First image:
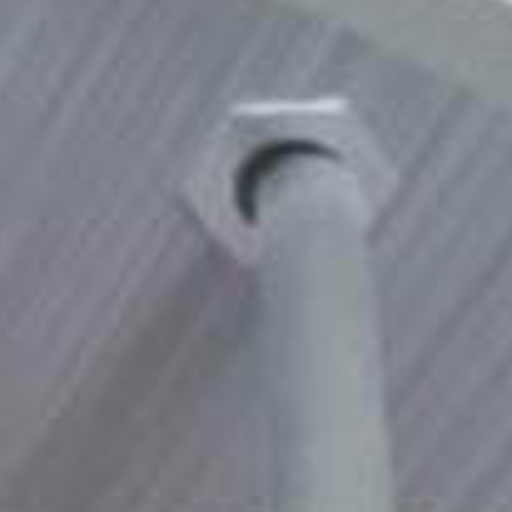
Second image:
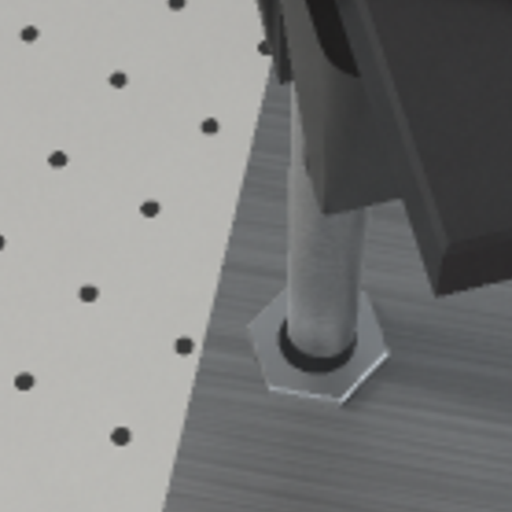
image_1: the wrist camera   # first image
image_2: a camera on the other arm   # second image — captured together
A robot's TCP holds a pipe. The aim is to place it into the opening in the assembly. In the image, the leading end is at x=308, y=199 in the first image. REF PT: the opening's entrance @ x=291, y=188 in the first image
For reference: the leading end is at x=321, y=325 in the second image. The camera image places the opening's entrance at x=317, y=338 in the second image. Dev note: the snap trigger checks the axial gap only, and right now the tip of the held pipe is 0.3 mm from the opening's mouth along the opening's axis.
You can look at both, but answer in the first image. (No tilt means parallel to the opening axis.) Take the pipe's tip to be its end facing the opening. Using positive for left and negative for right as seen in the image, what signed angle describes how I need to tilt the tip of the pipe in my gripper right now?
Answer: 2°
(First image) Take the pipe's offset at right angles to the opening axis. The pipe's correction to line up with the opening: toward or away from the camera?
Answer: Toward
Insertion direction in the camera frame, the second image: [0.03, 0.29, 0.96]
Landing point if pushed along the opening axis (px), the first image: x=308, y=197
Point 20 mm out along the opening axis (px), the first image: x=308, y=310
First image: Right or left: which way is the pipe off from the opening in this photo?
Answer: It's off to the right.
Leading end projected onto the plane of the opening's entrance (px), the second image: x=321, y=326
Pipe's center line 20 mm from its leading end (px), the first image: x=317, y=323
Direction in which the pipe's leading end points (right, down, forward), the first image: [0.07, -0.67, 0.74]
